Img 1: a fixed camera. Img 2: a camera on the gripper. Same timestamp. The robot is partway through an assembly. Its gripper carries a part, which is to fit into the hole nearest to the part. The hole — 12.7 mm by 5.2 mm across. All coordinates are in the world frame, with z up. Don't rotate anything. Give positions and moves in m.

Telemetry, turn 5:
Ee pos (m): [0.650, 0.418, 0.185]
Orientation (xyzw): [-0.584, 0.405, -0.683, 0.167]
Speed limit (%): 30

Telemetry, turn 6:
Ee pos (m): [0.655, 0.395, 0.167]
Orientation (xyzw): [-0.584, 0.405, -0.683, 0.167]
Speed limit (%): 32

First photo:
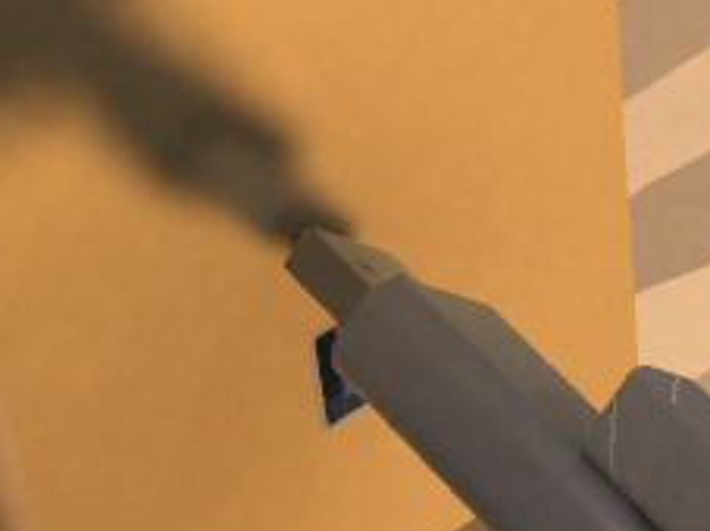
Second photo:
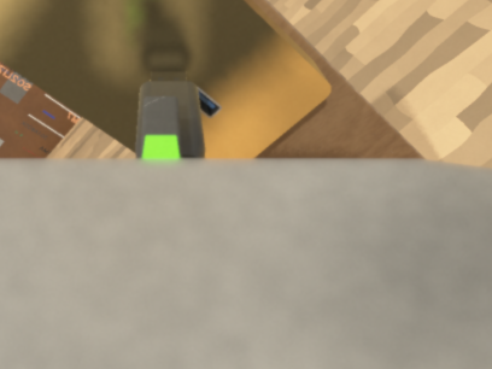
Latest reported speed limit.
32%
